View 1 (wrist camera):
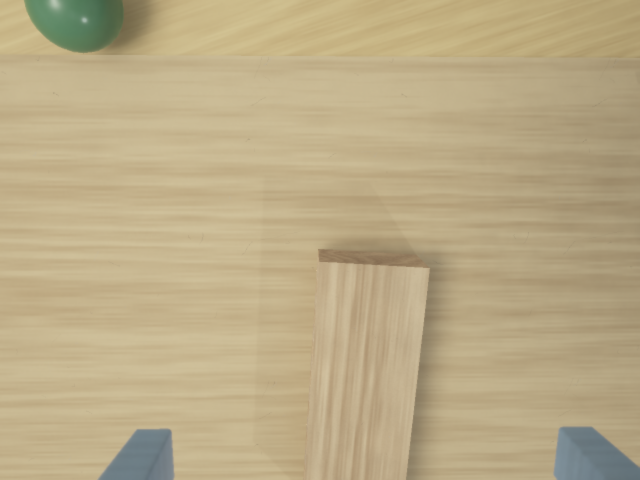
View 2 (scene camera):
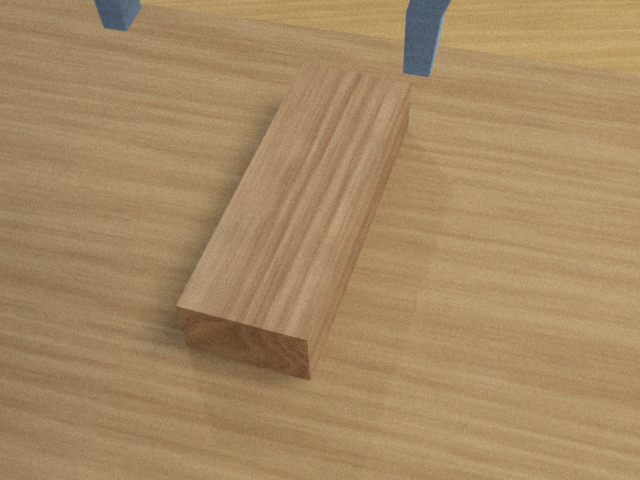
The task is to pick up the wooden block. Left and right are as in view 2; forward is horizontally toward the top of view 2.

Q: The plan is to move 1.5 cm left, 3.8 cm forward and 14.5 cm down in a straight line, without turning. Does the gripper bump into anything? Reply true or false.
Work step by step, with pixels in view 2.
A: Path of the gripper's tip: [266, 38] to [259, 251]
Height above the table: 17.6 cm to 3.1 cm
Nothing is in the way.
Answer: false
